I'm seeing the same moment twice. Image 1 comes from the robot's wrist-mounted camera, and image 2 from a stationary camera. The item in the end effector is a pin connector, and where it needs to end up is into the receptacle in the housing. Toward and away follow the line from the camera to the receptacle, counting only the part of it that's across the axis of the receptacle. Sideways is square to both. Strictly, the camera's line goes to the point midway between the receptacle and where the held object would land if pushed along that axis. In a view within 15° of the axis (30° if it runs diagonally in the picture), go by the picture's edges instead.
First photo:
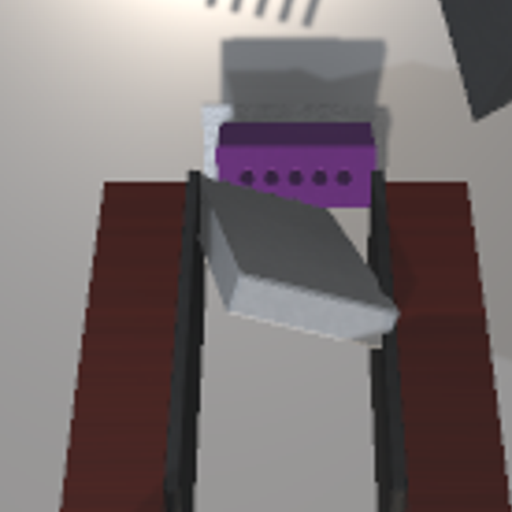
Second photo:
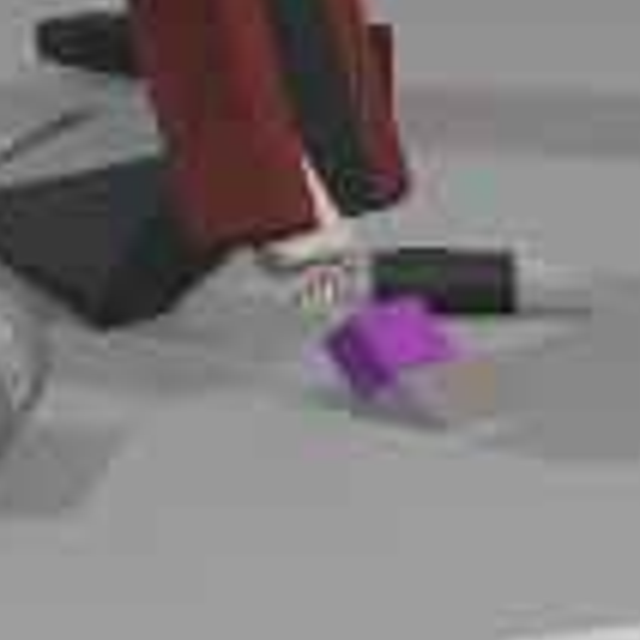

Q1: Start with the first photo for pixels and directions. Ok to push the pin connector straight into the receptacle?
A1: No. Swing the pin connector's back end 10.5 degrees to the left, pivoting on its tip. Roll it 18.4 degrees anticlockwise, as seen from its back end. Move the pin connector 4.9 mm to the right. Then slide it straight in.
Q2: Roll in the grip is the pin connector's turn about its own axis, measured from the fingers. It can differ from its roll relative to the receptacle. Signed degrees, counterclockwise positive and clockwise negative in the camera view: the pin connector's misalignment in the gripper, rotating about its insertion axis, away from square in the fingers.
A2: -18.4°
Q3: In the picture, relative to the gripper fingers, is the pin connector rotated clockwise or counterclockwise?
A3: It's rotated clockwise.
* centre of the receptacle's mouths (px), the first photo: (296, 177)
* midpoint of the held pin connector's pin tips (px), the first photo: (248, 190)
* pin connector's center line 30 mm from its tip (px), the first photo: (306, 297)
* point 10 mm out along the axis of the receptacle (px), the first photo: (296, 207)
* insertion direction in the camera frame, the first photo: [0.00, -0.32, 0.95]
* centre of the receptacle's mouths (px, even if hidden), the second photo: (367, 317)
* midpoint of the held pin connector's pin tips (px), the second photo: (333, 300)
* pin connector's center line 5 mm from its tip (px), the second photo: (316, 269)
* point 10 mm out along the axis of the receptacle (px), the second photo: (324, 256)
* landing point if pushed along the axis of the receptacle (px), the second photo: (350, 322)
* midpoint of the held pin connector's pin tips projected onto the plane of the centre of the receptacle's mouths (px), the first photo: (249, 179)
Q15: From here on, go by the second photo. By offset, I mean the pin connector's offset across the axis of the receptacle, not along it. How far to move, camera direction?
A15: 4.2 mm away from the camera.
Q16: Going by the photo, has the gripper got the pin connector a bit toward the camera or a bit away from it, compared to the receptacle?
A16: A bit toward the camera, 4.2 mm.
